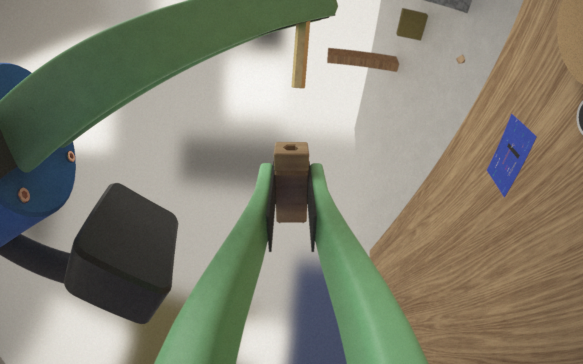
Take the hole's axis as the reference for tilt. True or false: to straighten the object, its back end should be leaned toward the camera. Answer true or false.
true
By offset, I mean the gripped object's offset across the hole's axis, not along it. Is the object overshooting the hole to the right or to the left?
right
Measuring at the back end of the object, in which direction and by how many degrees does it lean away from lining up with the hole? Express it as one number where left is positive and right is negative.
-4°
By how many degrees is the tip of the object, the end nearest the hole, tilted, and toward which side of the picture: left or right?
4° to the left
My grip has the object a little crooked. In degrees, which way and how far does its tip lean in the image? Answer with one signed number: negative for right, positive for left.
4°
